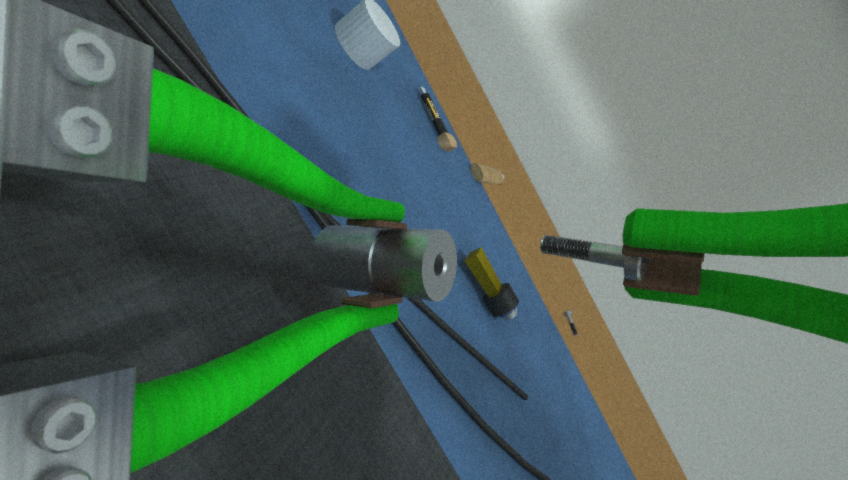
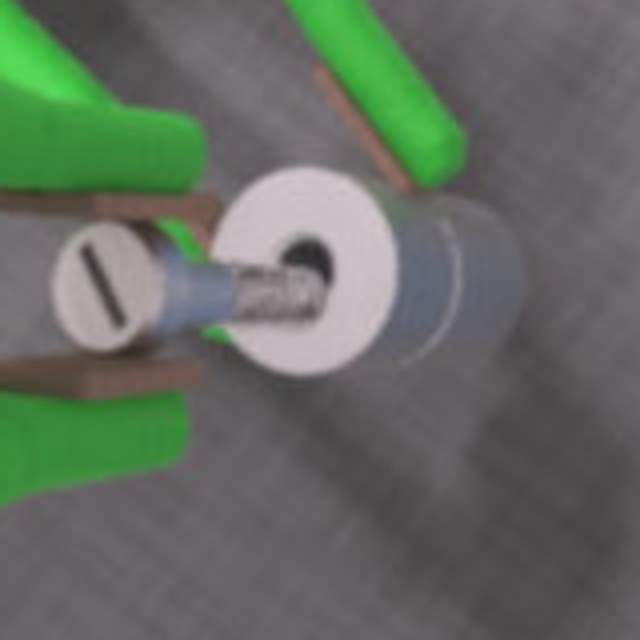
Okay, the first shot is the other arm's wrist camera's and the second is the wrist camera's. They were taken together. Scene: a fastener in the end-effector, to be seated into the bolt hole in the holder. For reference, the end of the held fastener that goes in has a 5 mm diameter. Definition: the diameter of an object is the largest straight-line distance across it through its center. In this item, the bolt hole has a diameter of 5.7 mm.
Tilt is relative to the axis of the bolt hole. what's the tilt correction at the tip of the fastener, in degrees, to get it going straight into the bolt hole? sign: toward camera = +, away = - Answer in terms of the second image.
-9°
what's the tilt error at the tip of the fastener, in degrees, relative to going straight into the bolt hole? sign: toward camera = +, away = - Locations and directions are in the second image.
+9°
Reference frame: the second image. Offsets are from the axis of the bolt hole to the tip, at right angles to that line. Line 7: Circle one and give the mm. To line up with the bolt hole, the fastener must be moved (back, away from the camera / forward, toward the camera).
Back, away from the camera, 11.5 mm
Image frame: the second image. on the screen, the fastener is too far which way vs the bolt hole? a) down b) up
a
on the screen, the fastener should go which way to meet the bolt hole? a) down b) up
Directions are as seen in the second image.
b
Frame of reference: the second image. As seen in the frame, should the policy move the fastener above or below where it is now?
Above
